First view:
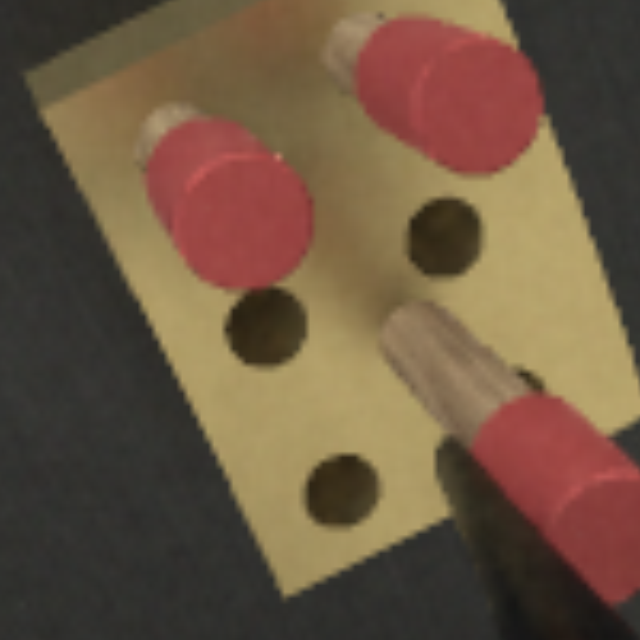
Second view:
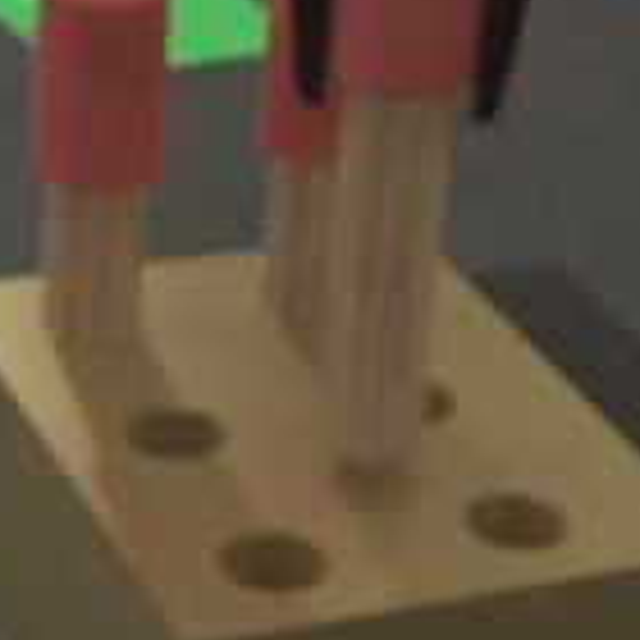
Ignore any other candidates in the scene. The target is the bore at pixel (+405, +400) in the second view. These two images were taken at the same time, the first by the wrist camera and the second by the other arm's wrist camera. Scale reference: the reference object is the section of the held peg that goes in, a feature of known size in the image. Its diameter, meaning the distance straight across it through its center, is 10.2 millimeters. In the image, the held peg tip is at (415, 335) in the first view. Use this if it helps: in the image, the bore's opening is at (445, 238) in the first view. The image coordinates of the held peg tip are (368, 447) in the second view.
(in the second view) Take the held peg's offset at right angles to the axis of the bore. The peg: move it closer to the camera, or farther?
Farther
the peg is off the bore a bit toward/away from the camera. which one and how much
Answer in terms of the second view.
toward, 12.1 mm
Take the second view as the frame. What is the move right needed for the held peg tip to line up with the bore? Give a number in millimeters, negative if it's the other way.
3.2
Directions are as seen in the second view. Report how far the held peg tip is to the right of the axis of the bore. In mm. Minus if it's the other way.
-3.2
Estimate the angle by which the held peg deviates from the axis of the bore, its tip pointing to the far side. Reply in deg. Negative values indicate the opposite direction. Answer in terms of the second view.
0
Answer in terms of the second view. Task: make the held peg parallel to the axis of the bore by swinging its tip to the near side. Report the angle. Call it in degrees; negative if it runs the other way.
0
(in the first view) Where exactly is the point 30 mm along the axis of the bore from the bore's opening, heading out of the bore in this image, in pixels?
(536, 310)
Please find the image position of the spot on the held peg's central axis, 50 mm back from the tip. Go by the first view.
(569, 498)
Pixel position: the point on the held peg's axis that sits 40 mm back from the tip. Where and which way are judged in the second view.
(402, 66)
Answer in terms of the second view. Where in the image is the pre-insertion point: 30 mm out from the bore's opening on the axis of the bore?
(432, 129)
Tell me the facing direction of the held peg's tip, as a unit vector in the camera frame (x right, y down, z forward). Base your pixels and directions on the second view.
[-0.09, 0.88, 0.46]
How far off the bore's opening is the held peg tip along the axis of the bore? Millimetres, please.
0.9 mm
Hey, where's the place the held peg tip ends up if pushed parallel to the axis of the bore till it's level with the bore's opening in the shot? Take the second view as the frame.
(368, 455)
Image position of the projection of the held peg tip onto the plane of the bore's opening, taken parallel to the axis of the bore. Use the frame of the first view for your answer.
(412, 332)
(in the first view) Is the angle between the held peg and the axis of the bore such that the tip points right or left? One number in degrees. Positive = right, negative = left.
0
